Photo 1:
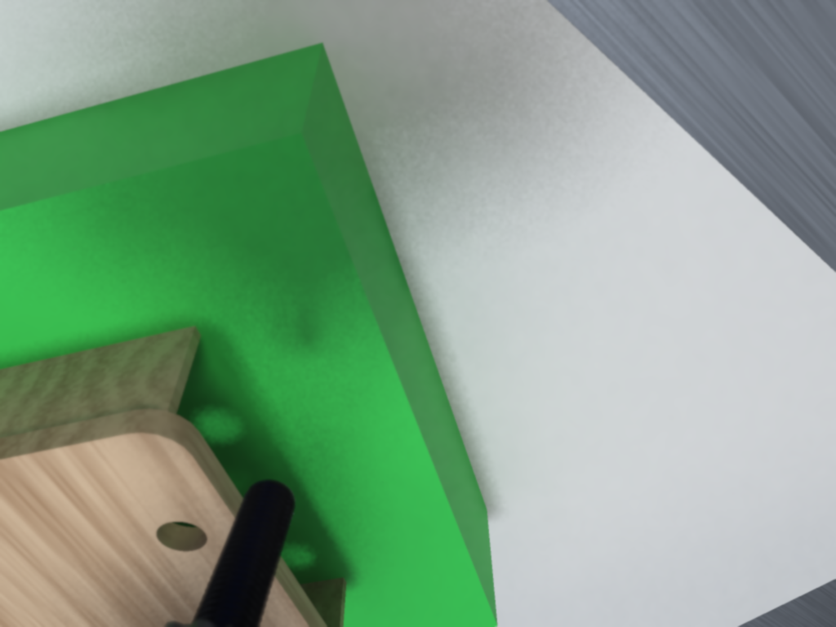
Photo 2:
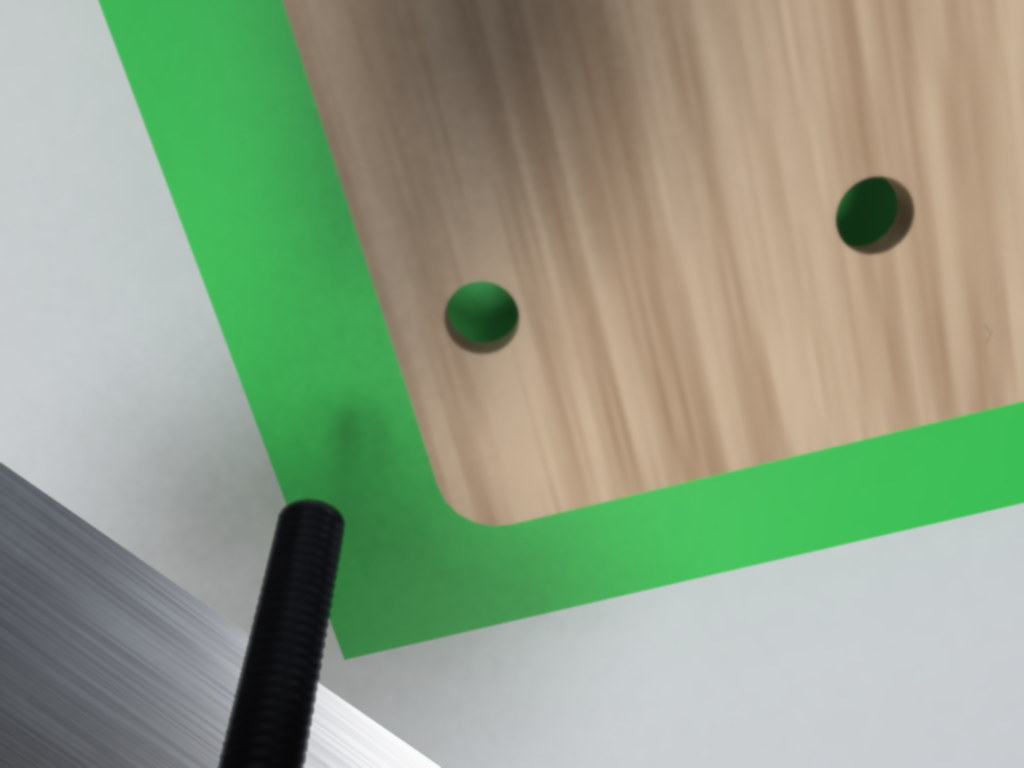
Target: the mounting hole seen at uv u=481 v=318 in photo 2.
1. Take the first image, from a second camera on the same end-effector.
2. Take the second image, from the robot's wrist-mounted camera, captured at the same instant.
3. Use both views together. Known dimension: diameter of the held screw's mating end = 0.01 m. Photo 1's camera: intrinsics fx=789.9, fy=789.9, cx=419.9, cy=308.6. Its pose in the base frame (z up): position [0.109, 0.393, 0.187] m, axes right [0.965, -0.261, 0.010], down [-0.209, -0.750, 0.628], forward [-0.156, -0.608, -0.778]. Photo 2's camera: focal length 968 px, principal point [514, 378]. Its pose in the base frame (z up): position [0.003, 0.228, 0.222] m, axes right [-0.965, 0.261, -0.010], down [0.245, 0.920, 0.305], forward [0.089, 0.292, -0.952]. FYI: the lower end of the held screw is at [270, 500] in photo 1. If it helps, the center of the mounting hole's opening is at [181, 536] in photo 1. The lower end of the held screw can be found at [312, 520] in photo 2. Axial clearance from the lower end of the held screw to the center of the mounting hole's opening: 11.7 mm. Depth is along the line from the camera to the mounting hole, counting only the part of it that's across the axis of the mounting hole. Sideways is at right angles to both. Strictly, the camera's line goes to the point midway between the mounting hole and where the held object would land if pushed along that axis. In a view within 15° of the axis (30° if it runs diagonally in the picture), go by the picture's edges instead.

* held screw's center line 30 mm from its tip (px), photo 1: [233, 605]
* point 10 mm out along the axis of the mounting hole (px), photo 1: [171, 576]
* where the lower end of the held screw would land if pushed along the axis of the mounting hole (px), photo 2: [327, 488]

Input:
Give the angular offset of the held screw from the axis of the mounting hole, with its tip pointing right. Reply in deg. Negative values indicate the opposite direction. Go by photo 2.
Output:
-8

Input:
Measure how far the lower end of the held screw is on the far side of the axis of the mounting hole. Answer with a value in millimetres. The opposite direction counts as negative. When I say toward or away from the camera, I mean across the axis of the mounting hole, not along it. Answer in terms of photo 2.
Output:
34.8

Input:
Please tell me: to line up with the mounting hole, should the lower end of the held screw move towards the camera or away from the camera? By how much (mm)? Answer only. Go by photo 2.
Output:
towards, 34.8 mm
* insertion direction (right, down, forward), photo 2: [0.01, -0.30, 0.95]
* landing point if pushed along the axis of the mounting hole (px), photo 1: [278, 453]
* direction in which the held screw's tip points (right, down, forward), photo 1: [0.01, -0.31, 0.95]

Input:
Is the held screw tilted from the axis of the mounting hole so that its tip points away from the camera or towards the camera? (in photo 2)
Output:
towards

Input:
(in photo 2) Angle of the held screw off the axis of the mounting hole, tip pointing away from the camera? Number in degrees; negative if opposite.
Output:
-19
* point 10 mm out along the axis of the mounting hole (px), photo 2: [478, 335]
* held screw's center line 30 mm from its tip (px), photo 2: [275, 701]

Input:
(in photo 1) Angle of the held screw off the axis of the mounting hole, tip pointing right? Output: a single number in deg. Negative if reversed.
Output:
7

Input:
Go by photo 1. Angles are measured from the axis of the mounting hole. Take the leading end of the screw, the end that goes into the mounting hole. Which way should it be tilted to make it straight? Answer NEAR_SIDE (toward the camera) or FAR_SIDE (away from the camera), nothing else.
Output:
NEAR_SIDE
